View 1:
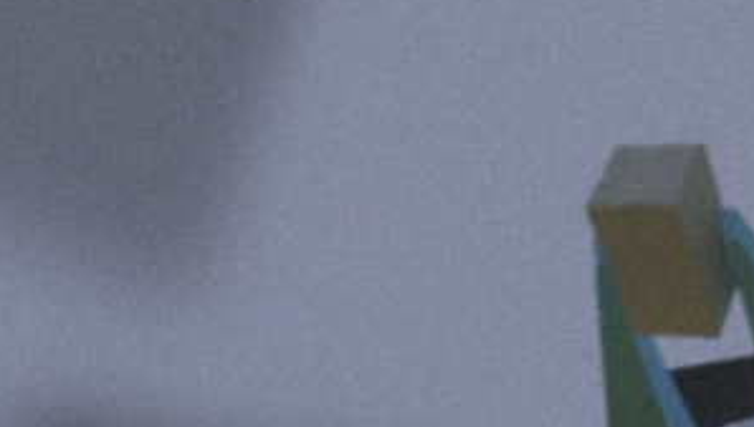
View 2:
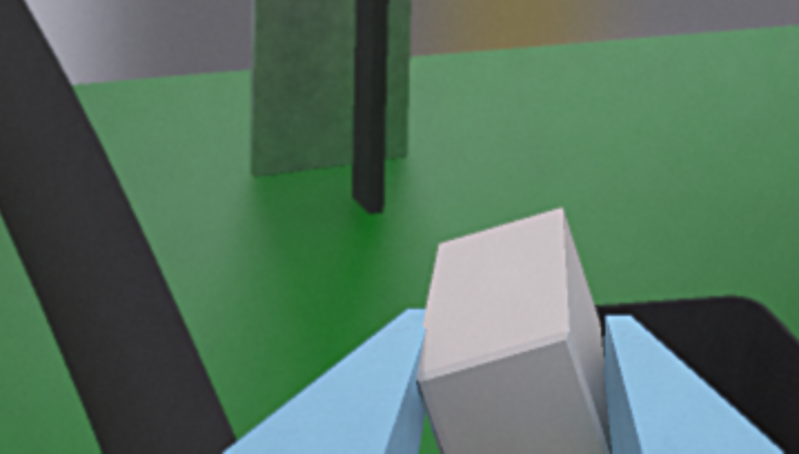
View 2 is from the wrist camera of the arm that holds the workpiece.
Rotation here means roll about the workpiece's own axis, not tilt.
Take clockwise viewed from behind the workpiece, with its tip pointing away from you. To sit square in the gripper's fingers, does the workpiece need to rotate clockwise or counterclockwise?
clockwise
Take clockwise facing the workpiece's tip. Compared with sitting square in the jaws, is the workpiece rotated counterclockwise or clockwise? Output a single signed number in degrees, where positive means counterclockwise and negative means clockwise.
-19
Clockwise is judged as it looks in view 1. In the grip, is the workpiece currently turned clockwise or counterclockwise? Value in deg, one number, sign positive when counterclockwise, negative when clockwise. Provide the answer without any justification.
-19
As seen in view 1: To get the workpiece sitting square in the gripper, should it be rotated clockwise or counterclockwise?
counterclockwise
